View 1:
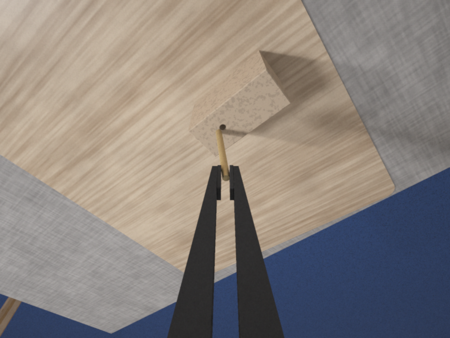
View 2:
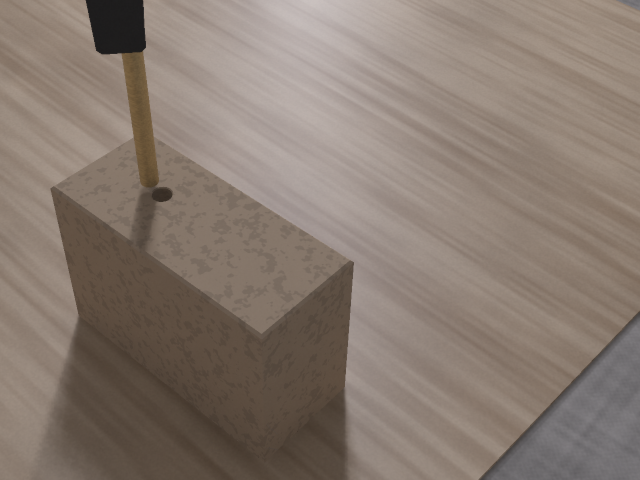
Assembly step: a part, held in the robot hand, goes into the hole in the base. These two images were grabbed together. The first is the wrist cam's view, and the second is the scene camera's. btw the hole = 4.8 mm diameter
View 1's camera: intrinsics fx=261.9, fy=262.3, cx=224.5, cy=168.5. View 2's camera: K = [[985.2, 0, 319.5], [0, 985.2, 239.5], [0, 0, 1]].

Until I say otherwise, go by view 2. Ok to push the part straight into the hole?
No. Tilt the part's rear end 5.7° farther from the camera, pivoting on its leading end. Move the part 2.5 mm right and 3.2 mm closer to the camera. Then slide it straight in.
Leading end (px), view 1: (218, 131)
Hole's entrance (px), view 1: (223, 127)
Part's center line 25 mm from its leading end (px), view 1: (221, 151)
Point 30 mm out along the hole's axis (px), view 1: (222, 150)
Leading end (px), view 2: (149, 181)
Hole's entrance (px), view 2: (162, 194)
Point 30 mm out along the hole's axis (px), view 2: (149, 89)
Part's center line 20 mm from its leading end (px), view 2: (141, 119)
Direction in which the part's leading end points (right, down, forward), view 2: [-0.04, 0.64, 0.77]
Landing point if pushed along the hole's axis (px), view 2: (150, 186)
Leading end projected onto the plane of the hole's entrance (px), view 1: (218, 130)
